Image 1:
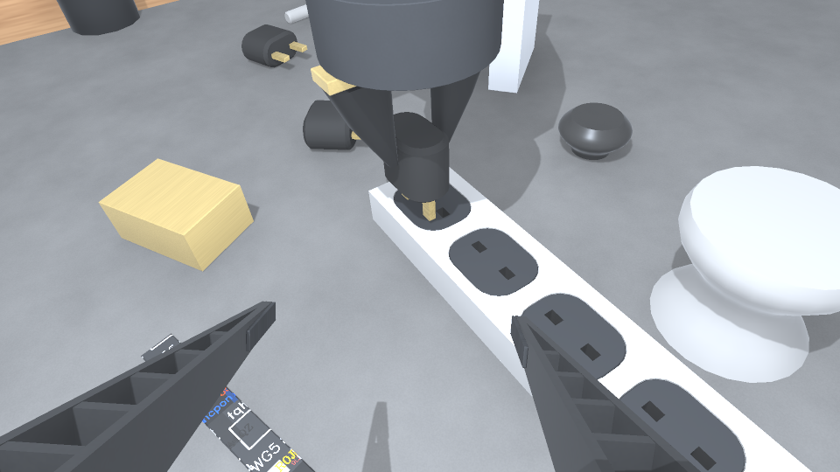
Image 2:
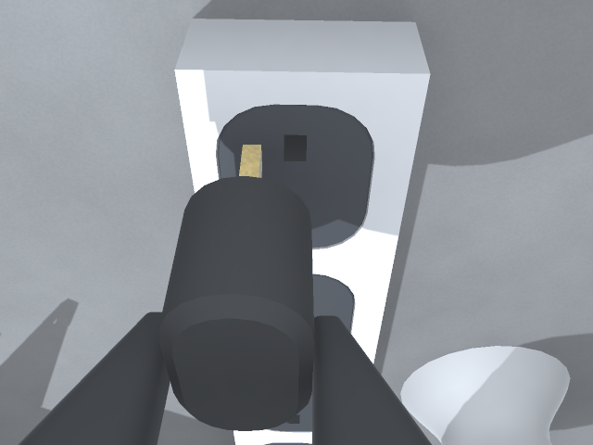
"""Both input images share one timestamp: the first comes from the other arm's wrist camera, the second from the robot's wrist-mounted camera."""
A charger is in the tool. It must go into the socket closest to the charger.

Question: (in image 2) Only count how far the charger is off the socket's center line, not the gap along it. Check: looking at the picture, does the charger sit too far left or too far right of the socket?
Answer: Too far left
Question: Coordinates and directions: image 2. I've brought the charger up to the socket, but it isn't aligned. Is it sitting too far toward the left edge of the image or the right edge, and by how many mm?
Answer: The left edge, 9.3 mm
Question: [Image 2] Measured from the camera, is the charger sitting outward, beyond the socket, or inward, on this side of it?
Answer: Outward
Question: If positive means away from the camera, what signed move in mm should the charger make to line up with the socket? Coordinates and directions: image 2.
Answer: -1.4 mm
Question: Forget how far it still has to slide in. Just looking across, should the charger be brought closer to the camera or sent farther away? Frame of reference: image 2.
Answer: closer
